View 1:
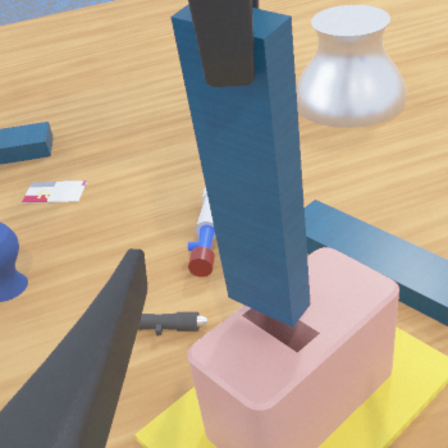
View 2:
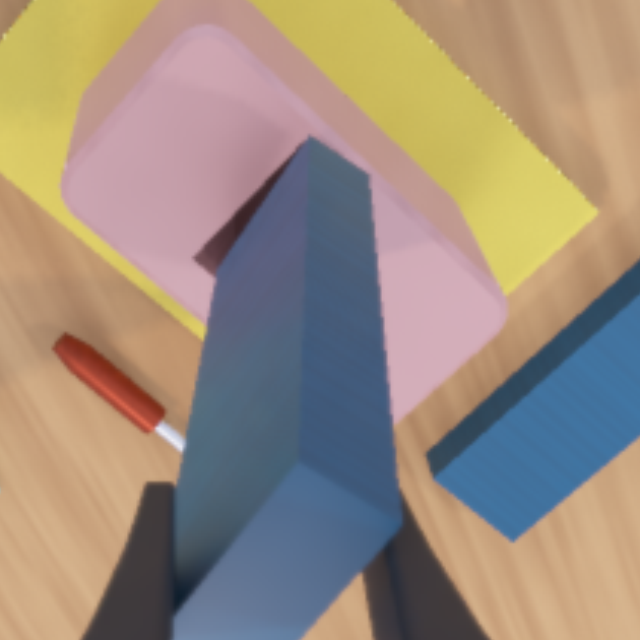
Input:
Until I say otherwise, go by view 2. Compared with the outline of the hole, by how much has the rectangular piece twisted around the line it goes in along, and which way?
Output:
Anticlockwise, 10°.
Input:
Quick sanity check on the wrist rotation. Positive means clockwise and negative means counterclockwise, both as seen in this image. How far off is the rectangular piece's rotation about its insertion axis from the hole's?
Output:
-10°
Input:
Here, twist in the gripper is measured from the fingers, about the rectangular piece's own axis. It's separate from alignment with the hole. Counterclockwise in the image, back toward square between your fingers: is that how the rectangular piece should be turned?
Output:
Yes
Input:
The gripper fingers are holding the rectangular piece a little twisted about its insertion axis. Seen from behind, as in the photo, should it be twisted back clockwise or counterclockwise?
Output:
Counterclockwise
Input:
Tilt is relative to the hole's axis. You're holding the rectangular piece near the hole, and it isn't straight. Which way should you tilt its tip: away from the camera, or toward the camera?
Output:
toward
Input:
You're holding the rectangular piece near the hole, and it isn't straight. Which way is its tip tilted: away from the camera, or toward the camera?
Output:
away
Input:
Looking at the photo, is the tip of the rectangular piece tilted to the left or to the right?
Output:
To the right.
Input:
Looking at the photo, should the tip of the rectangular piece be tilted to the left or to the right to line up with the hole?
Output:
To the left.
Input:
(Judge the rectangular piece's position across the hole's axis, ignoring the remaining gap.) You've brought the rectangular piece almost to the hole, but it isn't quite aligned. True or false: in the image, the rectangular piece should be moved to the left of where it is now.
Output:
True
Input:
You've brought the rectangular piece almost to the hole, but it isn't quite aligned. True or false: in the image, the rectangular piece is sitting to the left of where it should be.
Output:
False
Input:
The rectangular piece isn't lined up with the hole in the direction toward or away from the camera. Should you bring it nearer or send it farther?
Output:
Farther
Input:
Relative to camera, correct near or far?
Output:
Far
